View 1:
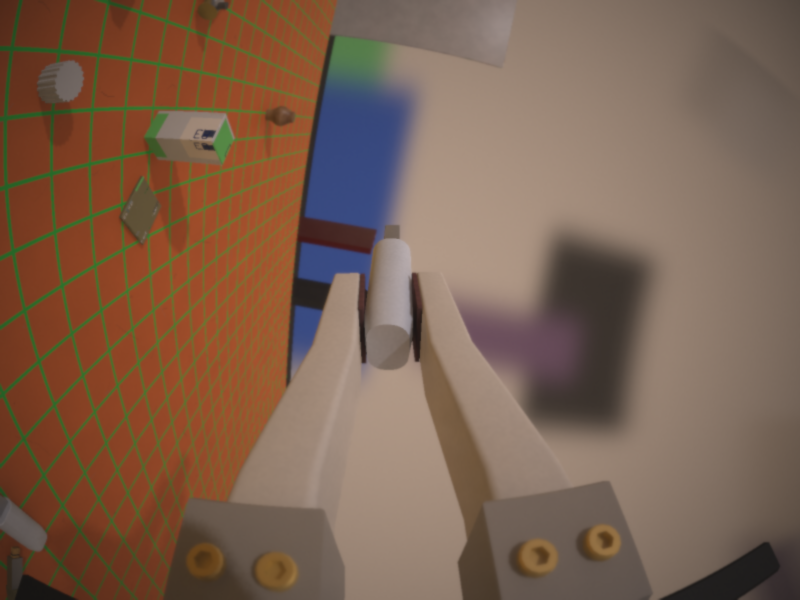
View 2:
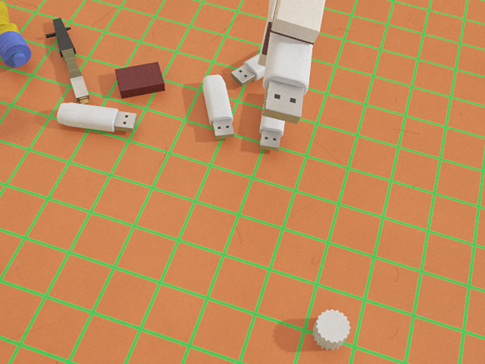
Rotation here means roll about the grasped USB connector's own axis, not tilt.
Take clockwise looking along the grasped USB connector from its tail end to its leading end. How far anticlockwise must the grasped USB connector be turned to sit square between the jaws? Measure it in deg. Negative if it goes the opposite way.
0.4
